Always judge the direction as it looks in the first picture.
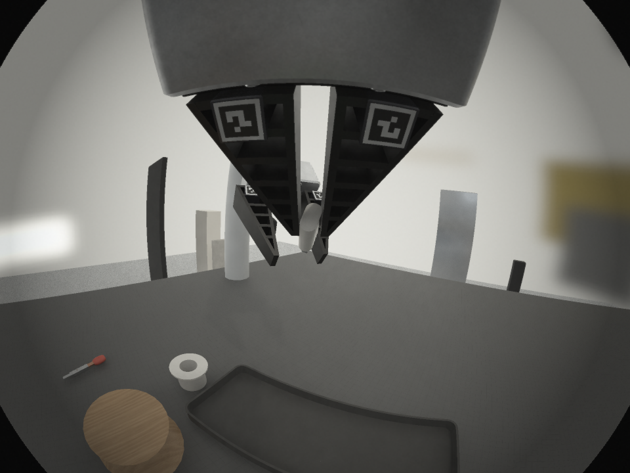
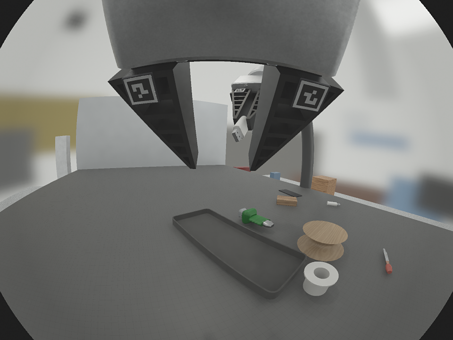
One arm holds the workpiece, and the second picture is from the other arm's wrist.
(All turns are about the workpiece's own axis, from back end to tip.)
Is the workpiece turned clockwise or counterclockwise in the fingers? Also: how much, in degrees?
Clockwise, 18°
